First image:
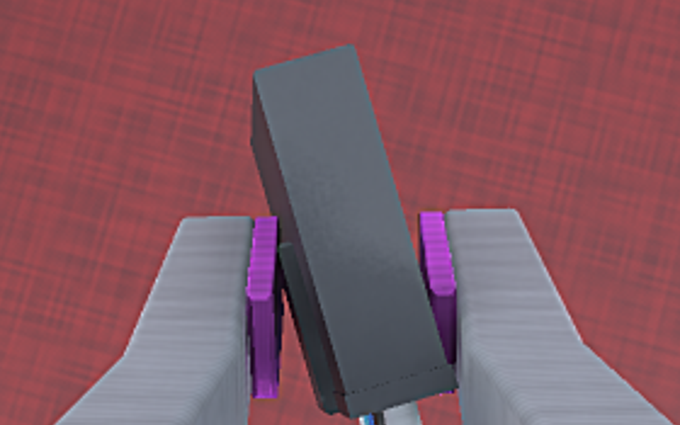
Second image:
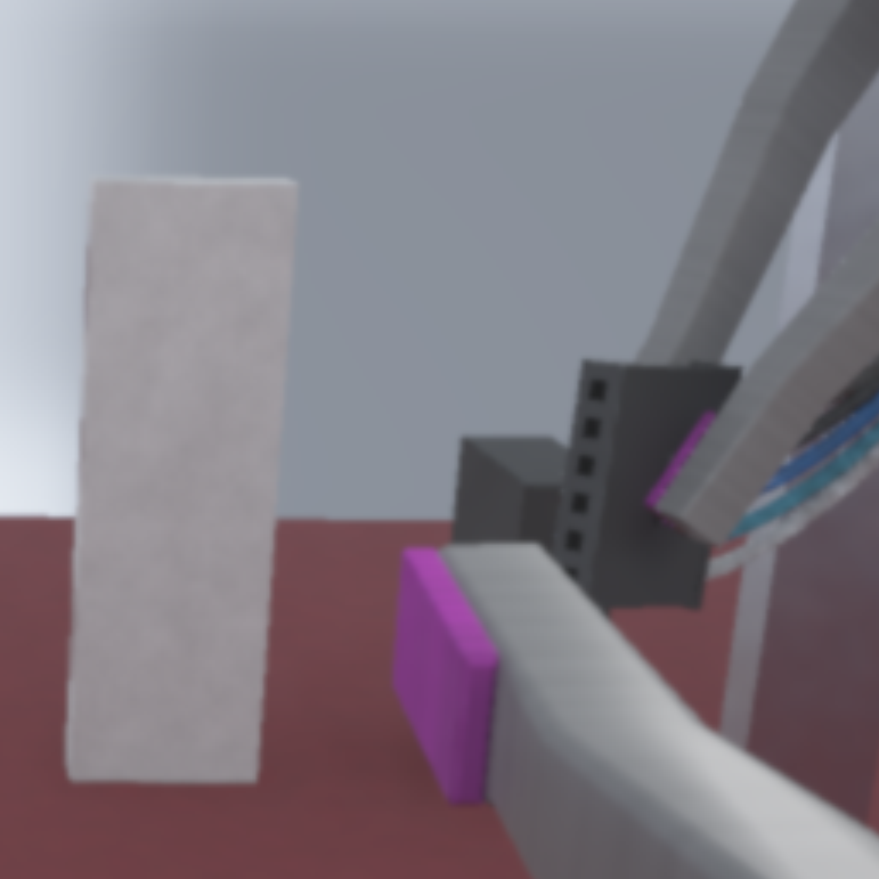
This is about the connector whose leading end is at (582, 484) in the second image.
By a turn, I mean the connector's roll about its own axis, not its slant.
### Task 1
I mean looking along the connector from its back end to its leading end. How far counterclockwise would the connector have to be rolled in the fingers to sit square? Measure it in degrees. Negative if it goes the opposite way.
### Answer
4
